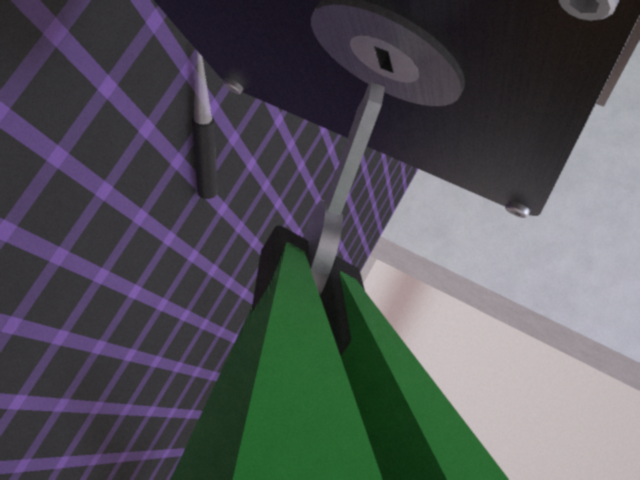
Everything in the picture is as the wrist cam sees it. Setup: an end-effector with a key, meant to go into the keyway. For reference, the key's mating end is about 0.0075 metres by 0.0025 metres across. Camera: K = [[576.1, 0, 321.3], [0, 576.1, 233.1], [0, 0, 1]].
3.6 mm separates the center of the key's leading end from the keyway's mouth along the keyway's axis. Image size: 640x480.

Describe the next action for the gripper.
Tilt the key's rear end 9° to the left and 20° toward the viewer, pivoting on its leading end. Roll it 30° anticlockwise, as seen from its rear end. Move the key 0.9 mm to the left and 2.3 mm toward the viewer. Then slide it straight in.
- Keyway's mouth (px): (384, 59)
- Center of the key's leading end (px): (377, 84)
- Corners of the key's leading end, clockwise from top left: (369, 81), (382, 86), (384, 87), (371, 82)
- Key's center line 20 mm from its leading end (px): (339, 187)
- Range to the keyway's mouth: 10.6 cm
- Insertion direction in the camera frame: [0.47, -0.88, 0.08]
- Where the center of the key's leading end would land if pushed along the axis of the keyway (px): (386, 67)
